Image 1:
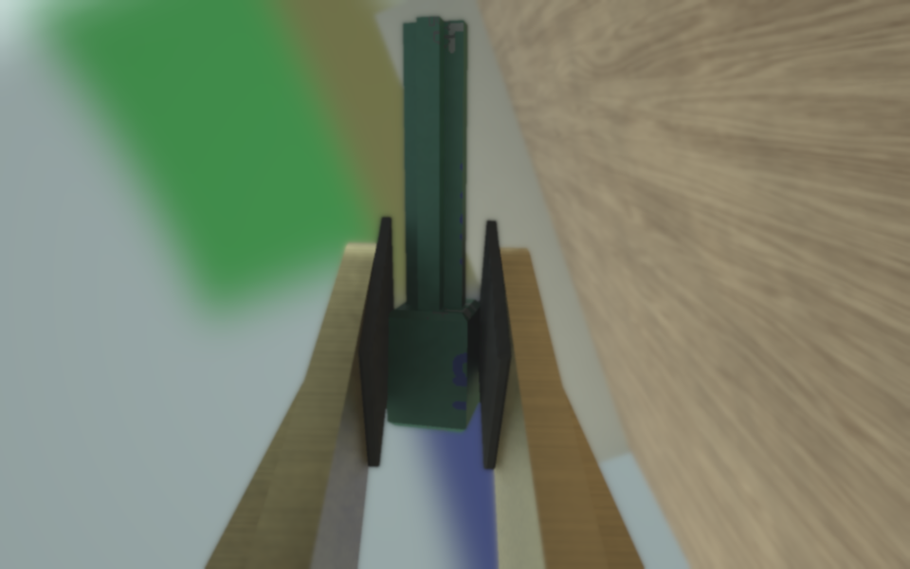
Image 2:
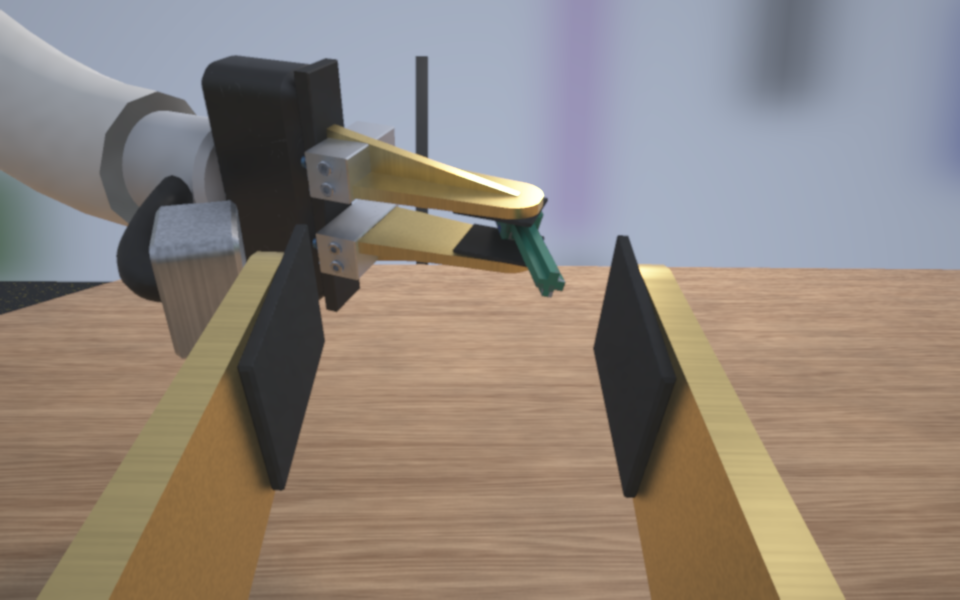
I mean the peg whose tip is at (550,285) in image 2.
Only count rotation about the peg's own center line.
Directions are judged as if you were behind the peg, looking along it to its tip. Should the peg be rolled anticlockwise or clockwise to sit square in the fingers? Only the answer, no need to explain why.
clockwise
